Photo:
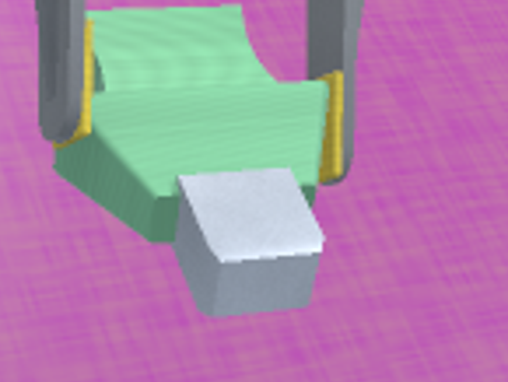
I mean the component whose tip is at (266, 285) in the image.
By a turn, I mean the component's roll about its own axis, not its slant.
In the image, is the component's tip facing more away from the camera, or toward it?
toward

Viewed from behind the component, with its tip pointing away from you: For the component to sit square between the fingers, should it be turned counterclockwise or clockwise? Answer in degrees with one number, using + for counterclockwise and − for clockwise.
16

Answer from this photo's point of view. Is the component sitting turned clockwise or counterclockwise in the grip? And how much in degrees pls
16° counterclockwise

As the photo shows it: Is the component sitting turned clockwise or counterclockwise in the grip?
counterclockwise

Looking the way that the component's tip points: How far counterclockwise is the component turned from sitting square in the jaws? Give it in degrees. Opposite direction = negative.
-16
